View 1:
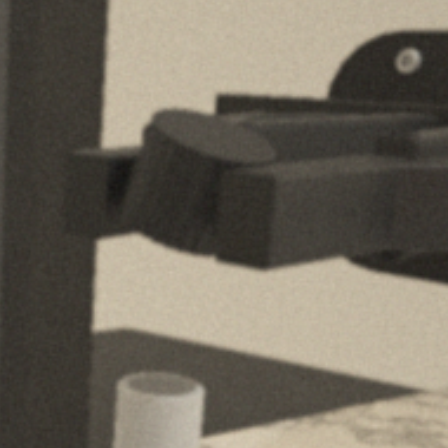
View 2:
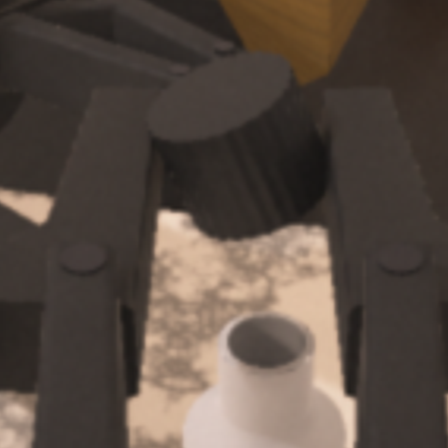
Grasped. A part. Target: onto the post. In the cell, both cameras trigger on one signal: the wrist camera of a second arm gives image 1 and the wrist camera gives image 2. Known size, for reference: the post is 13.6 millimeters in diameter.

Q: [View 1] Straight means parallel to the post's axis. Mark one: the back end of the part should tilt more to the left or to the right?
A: left
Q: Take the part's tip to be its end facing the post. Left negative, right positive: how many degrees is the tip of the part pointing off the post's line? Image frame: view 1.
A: -16°
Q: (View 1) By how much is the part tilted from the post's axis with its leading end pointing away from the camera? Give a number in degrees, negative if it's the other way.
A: 14
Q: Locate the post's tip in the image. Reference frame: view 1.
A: [160, 385]
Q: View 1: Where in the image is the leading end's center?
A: [178, 226]
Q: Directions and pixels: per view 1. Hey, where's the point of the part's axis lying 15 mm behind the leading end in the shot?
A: [213, 136]
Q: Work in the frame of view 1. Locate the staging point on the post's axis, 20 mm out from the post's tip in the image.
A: [169, 263]
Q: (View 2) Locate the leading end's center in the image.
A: [261, 192]
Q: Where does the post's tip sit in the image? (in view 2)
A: [266, 341]
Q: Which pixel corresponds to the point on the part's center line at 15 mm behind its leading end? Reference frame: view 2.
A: [219, 96]
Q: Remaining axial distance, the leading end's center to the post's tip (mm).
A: 26 mm
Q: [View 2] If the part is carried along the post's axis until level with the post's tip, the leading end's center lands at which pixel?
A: [260, 342]
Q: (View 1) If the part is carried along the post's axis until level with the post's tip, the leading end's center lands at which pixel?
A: [166, 386]
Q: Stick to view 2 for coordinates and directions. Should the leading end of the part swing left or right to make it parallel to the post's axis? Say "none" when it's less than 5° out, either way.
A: Left
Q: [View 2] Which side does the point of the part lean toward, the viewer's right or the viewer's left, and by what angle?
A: The viewer's right, 21°
